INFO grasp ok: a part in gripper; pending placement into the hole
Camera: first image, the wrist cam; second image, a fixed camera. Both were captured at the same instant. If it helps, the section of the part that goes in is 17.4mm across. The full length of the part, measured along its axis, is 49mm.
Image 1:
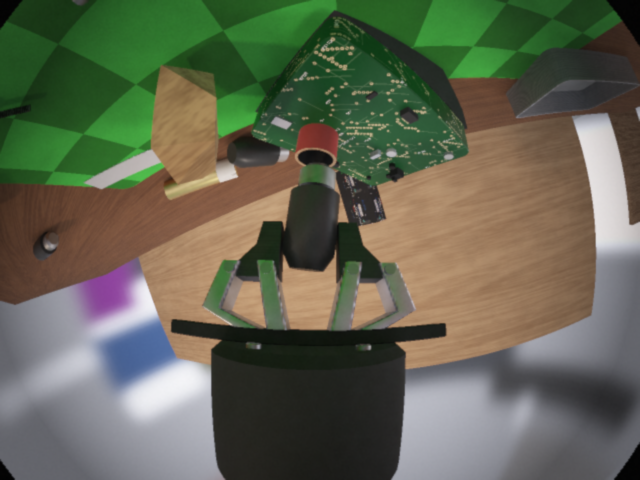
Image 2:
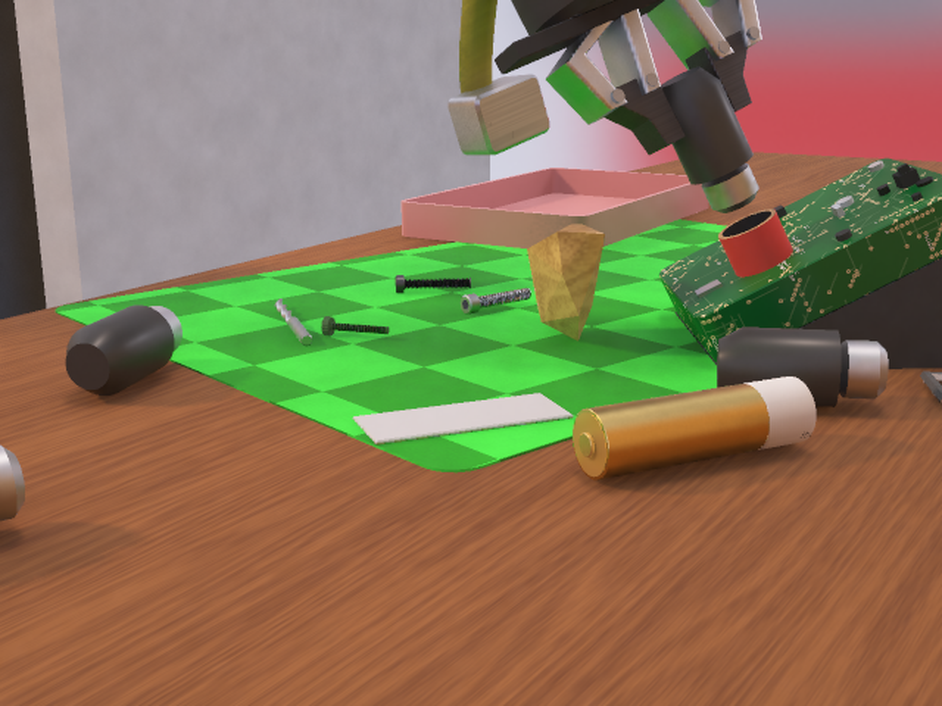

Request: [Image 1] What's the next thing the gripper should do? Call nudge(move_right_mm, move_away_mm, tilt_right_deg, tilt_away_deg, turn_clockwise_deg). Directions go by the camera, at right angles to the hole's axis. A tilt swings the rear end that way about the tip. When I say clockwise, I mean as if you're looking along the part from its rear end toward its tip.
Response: nudge(-2.2, 2.5, 0, 0, 0)
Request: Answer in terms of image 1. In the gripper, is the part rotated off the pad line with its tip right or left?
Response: right
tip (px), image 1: (318,168)
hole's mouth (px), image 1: (315,159)
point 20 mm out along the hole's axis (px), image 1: (310,195)
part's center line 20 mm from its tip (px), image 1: (313,207)
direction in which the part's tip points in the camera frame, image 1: [0.11, -0.98, 0.17]
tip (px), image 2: (738,204)
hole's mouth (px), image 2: (746,224)
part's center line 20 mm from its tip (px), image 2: (714,153)
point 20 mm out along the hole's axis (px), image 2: (722,172)
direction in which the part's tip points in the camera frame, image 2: [0.46, 0.85, 0.24]
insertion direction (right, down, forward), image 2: [0.46, 0.85, 0.24]
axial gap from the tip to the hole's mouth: 6.7 mm
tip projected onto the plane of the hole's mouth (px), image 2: (746,221)
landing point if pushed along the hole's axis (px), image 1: (320,157)
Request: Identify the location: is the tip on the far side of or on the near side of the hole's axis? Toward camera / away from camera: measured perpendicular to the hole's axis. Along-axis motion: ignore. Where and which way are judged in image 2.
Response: far side
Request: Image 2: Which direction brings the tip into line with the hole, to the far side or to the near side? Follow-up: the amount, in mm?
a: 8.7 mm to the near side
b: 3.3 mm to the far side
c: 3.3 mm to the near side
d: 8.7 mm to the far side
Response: c
